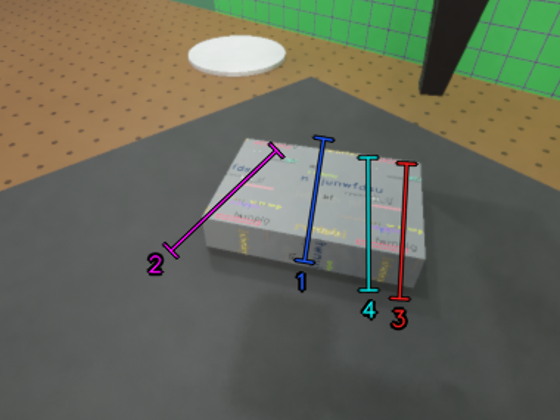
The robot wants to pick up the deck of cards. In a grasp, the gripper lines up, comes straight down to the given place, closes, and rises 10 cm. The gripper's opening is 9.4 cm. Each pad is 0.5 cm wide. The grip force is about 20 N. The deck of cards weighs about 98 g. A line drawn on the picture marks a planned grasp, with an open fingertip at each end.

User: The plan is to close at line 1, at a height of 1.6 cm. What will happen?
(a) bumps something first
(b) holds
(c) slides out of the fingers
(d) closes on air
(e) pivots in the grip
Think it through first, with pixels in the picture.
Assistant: Open fingertips: (304, 261) and (323, 138)
Way in: clear.
The fingers overlap it by 0.3 cm from their tips.
Width at the pads: 6.7 cm
Once gripped, the pads press on it head-on.
Weight: about 98 g
Center of mass: (318, 202), 0.2 cm horizontally from the middle of where it's gripped
The pads can hold that.
Answer: b
